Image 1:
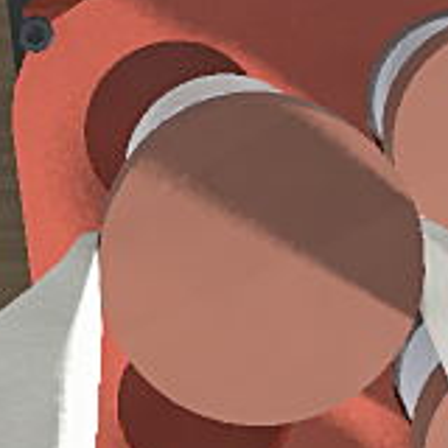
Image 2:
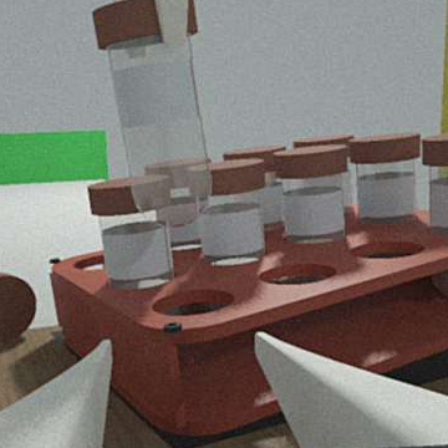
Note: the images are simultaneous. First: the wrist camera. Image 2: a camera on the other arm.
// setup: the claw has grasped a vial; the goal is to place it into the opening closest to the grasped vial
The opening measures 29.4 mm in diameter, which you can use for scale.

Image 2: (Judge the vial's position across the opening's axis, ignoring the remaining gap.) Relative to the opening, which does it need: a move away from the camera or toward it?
toward
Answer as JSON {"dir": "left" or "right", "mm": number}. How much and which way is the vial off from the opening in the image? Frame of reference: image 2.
{"dir": "left", "mm": 2.0}
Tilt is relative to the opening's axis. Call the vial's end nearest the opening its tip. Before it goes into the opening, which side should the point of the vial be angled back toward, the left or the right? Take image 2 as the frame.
It should be angled back toward the left.
